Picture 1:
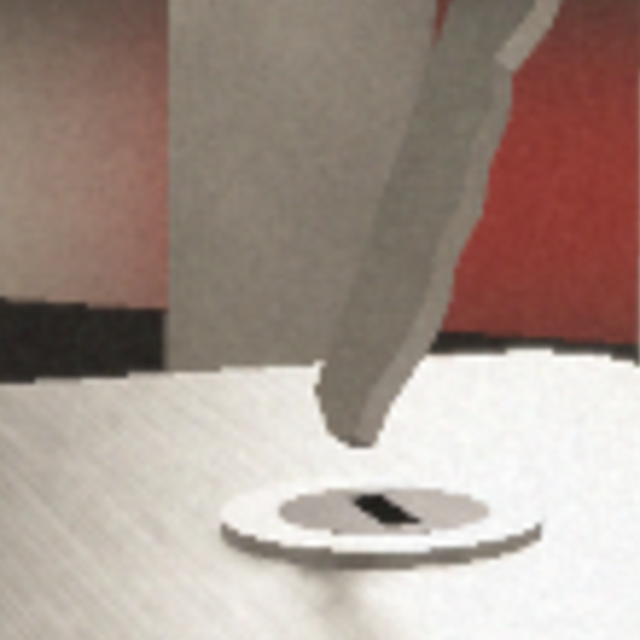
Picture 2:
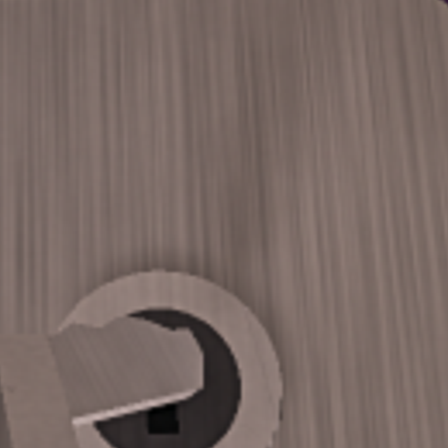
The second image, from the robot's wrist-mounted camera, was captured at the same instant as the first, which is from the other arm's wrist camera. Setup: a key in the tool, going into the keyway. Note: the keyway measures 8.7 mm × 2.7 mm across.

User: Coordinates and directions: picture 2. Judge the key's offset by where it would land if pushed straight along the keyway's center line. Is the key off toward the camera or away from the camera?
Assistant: away from the camera
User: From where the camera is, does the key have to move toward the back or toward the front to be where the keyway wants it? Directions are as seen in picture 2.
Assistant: front
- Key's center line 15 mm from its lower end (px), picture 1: (424, 231)
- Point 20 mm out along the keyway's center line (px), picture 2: (143, 317)
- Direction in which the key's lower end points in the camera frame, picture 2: [0.62, 0.09, 0.78]
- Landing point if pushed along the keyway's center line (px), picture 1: (352, 520)
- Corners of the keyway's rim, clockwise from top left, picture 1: (342, 497), (382, 494), (425, 523), (384, 527)
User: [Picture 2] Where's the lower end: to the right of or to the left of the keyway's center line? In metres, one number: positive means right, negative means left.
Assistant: +0.0030
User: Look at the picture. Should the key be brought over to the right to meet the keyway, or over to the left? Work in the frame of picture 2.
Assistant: left
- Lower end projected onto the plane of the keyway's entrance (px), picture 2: (191, 363)
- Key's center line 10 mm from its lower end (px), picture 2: (128, 359)
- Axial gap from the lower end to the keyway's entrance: 0.0051 m
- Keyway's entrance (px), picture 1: (383, 510)
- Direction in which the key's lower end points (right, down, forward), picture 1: [-0.30, 0.92, -0.27]
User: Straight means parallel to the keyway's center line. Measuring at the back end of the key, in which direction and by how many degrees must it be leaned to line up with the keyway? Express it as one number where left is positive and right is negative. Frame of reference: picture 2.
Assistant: -30°
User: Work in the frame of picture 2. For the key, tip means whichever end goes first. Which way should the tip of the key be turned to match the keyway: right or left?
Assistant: Left
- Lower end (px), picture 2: (187, 347)
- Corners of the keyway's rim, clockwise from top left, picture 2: (143, 337), (174, 336), (178, 434), (147, 434)
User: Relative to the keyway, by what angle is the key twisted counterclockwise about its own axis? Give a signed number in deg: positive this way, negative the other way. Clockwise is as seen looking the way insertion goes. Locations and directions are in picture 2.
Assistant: +24
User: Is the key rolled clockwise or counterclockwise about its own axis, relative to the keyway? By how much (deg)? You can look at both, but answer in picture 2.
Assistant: 24° counterclockwise
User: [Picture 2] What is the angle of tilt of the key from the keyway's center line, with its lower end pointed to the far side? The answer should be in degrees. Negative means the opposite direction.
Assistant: +16
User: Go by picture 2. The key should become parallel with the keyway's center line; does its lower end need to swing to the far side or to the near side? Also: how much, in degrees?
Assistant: 16° to the near side
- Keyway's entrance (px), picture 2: (161, 385)
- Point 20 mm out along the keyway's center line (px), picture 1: (381, 203)
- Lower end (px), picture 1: (351, 441)
